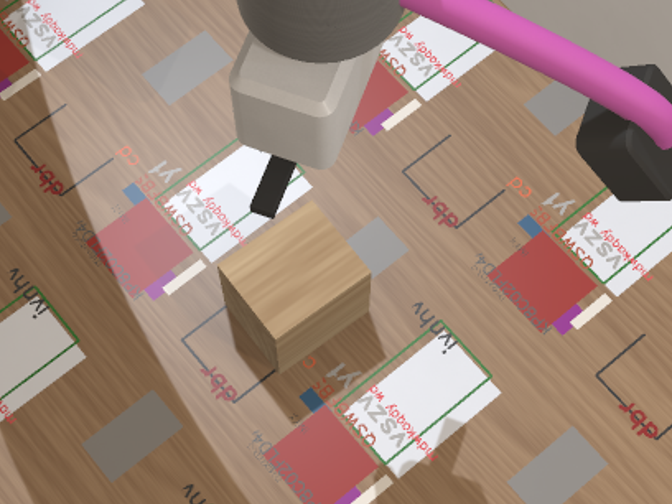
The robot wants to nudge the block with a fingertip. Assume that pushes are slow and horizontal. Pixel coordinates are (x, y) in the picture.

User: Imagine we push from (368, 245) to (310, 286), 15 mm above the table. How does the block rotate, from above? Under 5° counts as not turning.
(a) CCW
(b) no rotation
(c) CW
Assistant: b
